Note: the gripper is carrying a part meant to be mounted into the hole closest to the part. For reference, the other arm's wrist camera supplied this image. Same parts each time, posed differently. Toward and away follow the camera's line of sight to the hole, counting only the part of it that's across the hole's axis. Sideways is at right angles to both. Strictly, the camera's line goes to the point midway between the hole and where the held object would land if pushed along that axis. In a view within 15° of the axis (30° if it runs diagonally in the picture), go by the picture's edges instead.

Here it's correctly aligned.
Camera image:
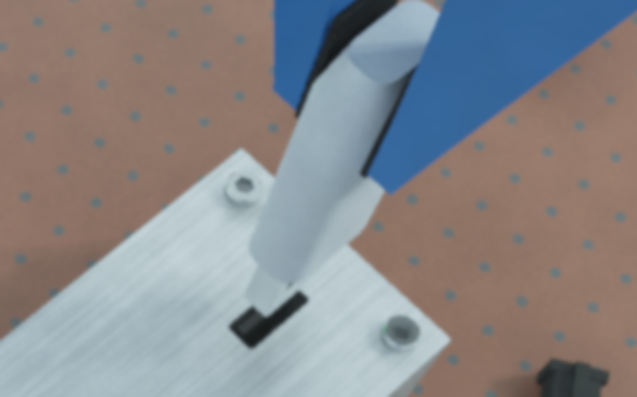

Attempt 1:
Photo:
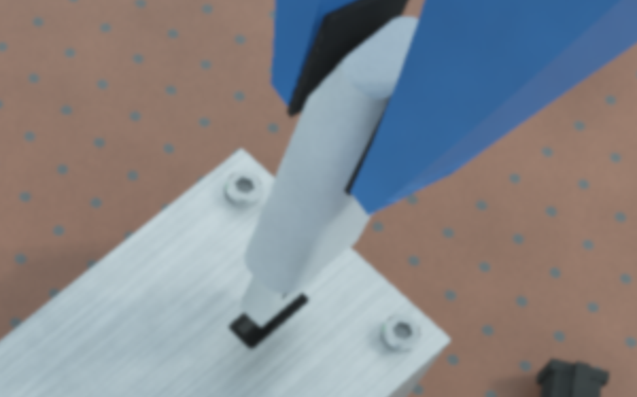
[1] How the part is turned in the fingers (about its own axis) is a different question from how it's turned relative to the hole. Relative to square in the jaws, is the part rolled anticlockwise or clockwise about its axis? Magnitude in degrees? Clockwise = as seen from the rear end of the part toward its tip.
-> Anticlockwise, 13°
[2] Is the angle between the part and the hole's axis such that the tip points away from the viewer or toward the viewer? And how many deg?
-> 0°
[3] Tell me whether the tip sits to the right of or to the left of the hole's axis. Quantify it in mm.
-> Left, 0.1 mm
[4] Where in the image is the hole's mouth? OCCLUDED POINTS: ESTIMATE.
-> [268, 313]
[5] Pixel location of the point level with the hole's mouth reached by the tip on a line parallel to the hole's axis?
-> [268, 313]

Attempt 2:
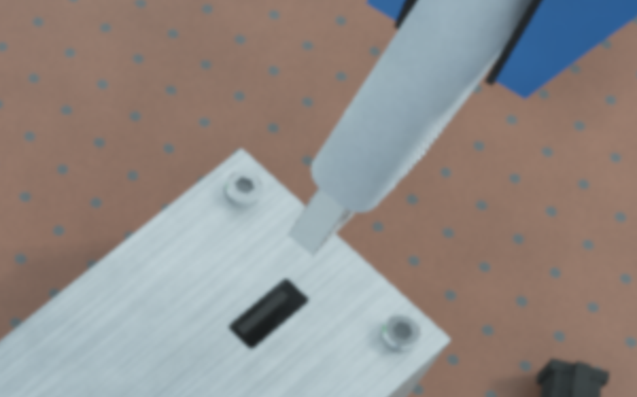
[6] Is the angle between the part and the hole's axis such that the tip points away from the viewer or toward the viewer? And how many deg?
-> Toward, 6°
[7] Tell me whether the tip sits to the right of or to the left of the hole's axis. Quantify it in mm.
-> Right, 1.3 mm
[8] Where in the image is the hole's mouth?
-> [268, 313]
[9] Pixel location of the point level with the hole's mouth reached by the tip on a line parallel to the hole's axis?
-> [279, 311]

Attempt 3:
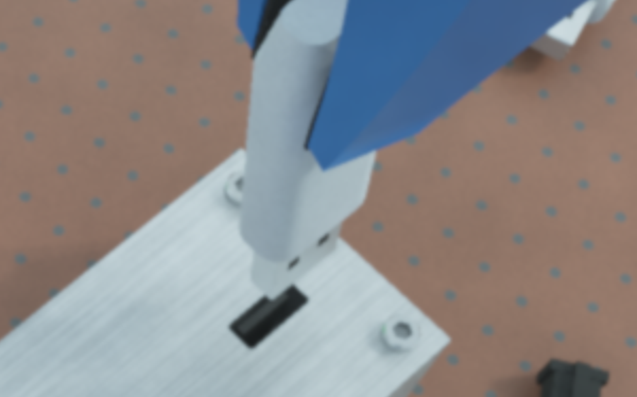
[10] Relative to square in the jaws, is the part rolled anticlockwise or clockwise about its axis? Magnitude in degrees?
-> Anticlockwise, 15°
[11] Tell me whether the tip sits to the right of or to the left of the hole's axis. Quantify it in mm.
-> Right, 0.1 mm
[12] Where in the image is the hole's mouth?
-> [268, 313]
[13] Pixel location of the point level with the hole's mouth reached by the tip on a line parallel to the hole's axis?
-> [270, 312]

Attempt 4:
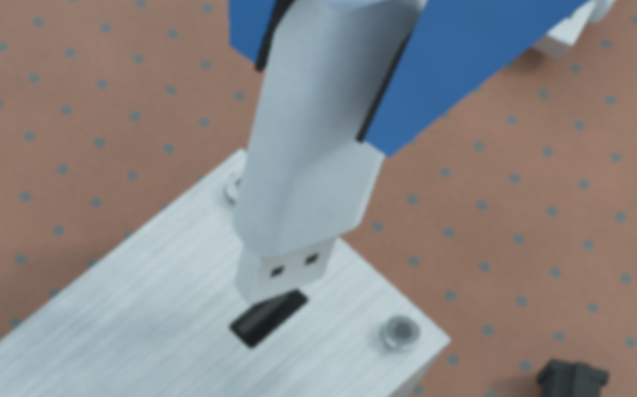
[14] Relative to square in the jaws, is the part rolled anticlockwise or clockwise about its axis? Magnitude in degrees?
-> Clockwise, 27°
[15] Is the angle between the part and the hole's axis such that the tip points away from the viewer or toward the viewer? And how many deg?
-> Toward, 7°
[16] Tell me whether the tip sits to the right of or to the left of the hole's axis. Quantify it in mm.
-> Left, 0.8 mm
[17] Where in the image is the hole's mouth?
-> [268, 313]
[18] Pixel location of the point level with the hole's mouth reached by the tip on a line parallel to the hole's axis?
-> [259, 320]

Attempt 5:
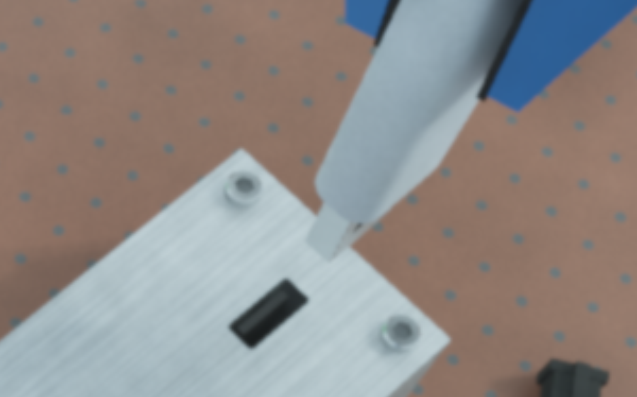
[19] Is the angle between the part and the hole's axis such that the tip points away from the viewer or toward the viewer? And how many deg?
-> 0°
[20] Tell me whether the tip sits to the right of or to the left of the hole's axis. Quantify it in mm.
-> Right, 4.2 mm
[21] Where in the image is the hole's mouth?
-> [268, 313]
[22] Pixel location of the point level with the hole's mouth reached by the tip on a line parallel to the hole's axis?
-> [300, 313]

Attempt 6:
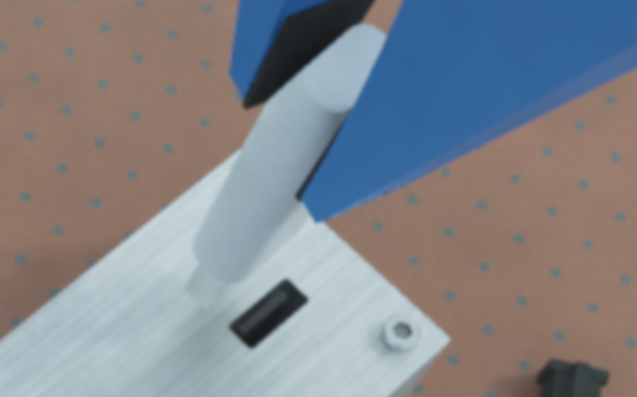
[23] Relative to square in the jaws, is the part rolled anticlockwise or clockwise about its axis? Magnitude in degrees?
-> Anticlockwise, 17°
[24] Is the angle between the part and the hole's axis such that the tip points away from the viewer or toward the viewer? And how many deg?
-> Away, 2°
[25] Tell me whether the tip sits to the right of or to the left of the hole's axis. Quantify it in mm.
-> Left, 8.4 mm
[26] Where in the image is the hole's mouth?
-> [268, 313]
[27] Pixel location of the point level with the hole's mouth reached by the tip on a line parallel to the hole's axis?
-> [214, 294]

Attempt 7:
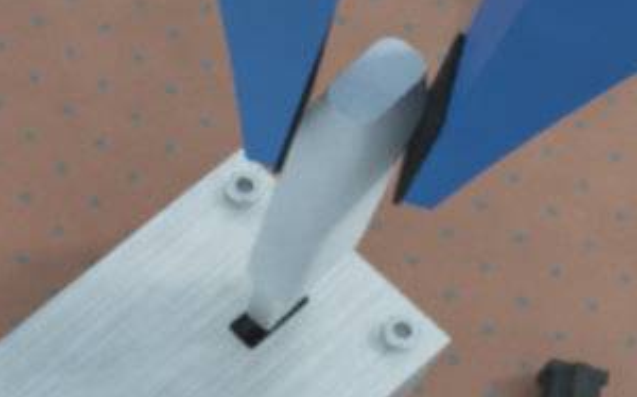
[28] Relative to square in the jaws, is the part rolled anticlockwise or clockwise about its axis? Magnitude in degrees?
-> Clockwise, 28°
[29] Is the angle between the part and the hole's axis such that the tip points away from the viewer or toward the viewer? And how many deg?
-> Away, 3°
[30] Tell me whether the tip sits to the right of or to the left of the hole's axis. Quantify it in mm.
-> Right, 0.8 mm
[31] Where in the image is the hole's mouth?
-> [268, 313]
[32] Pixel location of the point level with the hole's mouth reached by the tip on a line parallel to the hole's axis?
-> [279, 303]
